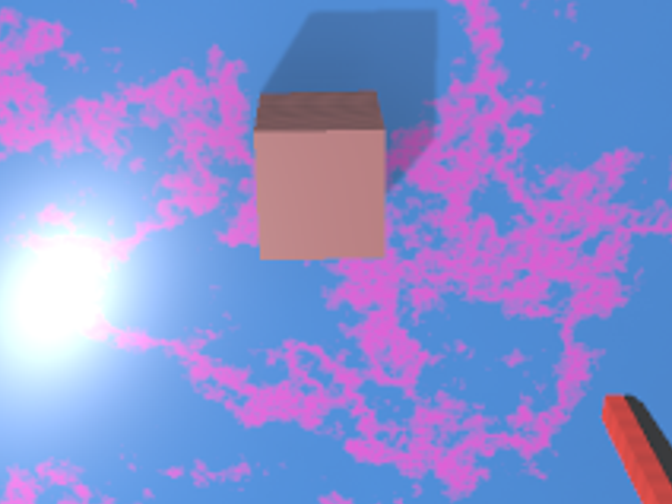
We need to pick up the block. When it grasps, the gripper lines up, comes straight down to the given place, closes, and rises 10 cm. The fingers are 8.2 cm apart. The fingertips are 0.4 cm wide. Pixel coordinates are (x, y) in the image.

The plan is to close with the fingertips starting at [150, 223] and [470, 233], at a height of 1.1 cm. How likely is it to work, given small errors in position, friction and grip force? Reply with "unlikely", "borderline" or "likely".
borderline
